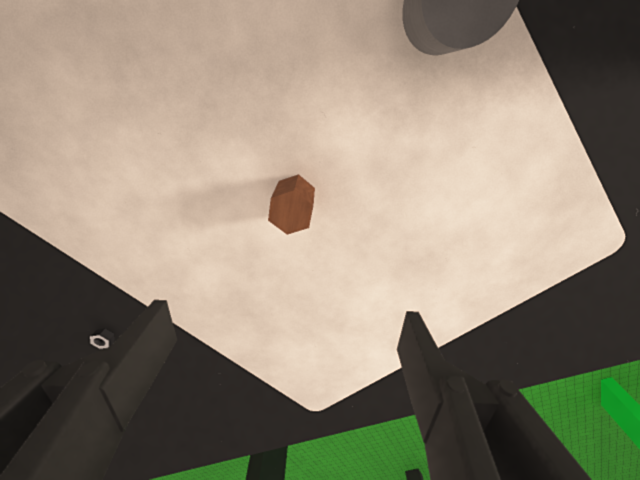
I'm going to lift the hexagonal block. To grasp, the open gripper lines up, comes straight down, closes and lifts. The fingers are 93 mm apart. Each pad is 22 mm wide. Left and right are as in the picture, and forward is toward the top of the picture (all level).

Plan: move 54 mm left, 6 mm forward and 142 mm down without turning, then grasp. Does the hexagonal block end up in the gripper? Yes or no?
No

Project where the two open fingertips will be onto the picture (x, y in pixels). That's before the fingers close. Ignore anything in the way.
(184, 192) and (296, 197)

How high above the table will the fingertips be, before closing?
7 mm

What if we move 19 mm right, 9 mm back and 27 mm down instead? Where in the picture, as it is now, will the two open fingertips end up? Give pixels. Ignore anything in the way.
(240, 294) and (424, 303)

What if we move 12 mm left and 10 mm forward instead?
(135, 302) and (374, 312)
